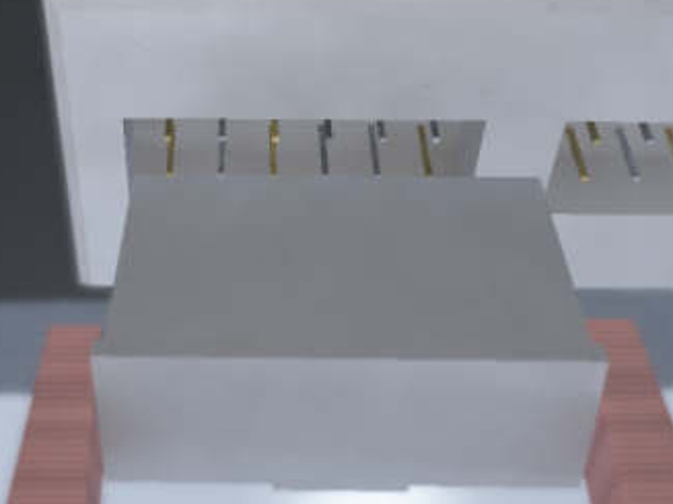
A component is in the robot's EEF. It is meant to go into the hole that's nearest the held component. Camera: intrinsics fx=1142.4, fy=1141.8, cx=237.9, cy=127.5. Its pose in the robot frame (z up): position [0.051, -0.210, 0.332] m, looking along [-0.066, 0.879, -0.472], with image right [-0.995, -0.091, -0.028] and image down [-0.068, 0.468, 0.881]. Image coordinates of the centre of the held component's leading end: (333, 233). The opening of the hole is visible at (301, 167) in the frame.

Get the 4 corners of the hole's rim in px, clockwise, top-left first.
(122, 117), (486, 120), (466, 213), (129, 211)
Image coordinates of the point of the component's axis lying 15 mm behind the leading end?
(339, 338)
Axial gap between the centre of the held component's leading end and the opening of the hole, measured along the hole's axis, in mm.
14.6 mm
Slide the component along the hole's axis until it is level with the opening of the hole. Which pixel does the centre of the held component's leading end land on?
(324, 132)
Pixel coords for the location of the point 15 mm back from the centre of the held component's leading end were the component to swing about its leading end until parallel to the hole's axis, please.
(343, 358)
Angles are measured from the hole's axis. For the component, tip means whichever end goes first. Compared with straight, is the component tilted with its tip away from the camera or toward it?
It's tilted with its tip away from the camera.
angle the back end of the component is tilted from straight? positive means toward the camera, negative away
+10°
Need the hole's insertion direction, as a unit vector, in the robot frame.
[0.00, 0.32, -0.95]
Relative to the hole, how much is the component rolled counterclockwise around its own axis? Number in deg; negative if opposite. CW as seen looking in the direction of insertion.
2
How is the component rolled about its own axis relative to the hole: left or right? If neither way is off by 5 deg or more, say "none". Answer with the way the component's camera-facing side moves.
none
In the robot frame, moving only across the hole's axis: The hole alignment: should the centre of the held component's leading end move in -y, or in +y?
+y
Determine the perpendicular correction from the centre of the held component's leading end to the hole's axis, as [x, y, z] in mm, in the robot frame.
[1.8, 5.4, 1.8]
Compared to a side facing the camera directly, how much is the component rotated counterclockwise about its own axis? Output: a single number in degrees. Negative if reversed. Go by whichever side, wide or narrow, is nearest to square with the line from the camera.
-4
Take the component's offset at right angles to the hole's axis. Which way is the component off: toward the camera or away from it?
Toward the camera, 5.3 mm.
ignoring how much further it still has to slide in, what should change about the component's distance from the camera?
make it farther
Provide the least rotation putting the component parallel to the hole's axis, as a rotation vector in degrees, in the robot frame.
[-10, -3, -1]
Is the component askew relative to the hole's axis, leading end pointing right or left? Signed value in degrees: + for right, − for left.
1
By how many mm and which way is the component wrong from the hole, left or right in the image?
2.9 mm right
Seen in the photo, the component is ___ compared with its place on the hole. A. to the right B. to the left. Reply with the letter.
A
